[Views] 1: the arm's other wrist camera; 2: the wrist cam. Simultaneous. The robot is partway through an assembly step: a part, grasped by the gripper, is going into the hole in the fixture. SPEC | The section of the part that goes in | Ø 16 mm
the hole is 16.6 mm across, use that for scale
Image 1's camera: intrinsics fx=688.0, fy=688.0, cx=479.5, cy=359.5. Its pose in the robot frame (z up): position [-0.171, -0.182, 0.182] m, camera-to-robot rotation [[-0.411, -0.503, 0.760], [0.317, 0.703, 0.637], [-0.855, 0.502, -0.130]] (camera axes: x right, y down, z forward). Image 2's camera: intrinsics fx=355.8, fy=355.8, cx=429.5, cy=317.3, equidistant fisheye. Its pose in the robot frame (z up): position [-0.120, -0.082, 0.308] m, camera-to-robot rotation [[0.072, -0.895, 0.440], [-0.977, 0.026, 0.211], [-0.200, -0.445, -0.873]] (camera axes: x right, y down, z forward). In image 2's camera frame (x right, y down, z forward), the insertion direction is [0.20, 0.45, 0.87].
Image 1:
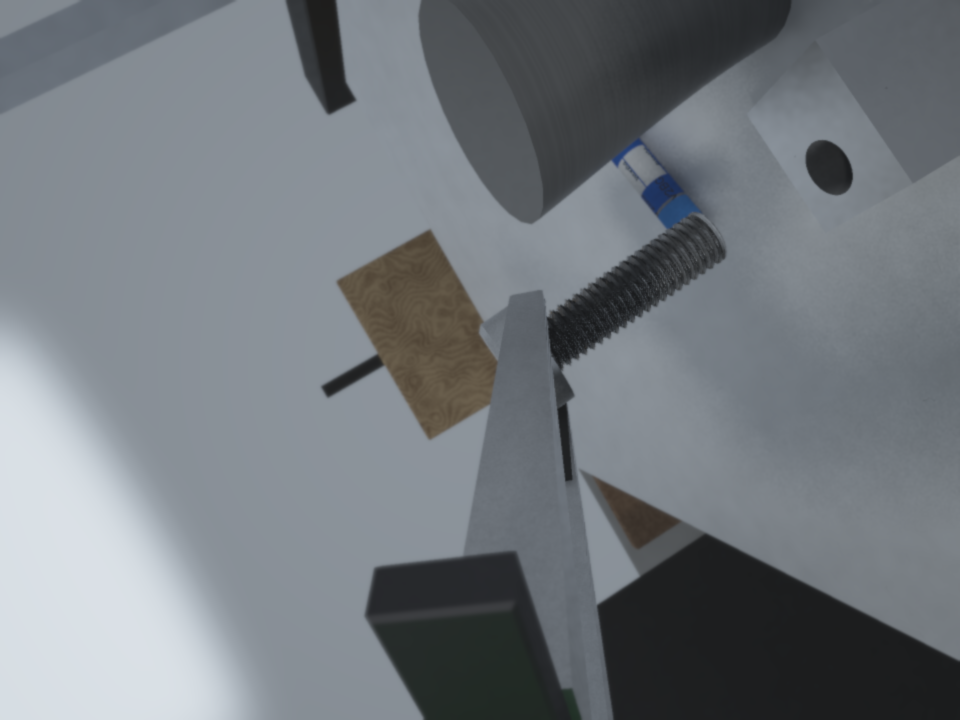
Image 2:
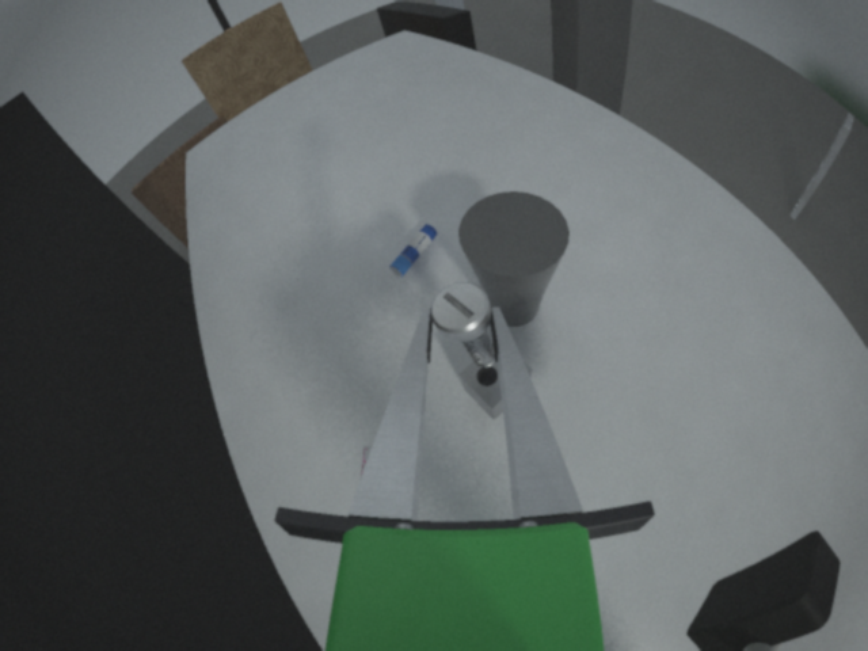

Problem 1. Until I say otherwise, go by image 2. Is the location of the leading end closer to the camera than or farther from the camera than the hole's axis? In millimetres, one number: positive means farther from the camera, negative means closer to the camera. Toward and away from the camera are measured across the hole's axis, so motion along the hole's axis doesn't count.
0.6
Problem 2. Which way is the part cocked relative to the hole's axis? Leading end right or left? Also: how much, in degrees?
right, 7 degrees
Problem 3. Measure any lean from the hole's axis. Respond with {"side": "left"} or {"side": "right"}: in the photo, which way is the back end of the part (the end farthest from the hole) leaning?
{"side": "left"}
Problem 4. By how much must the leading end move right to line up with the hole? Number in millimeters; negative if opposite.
-0.5
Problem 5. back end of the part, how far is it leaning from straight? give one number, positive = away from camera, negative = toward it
+5°
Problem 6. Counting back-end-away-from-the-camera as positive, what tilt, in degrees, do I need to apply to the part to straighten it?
-5 degrees
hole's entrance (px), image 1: (828, 167)
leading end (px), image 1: (709, 235)
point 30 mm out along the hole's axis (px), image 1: (740, 219)
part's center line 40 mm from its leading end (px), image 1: (586, 319)
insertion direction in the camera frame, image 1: [0.85, -0.50, 0.13]
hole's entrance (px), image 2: (487, 375)
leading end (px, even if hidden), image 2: (484, 356)
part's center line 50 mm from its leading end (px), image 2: (465, 320)
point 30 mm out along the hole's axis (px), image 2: (484, 362)
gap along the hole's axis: 39.9 mm
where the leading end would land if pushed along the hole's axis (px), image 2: (487, 375)
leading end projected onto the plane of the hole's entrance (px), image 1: (826, 166)
